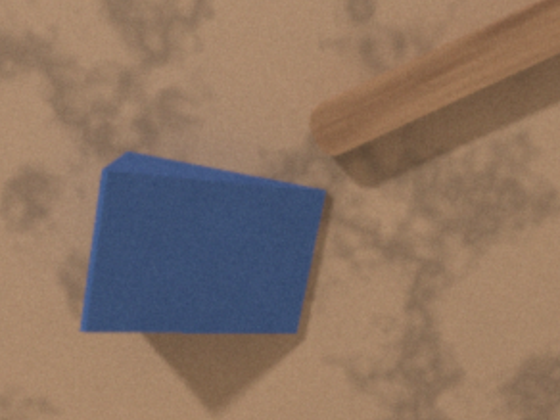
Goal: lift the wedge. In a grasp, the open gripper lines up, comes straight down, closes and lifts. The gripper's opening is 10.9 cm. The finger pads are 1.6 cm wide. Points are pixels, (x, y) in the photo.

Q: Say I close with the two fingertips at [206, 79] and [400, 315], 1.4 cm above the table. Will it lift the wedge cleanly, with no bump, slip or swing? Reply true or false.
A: false
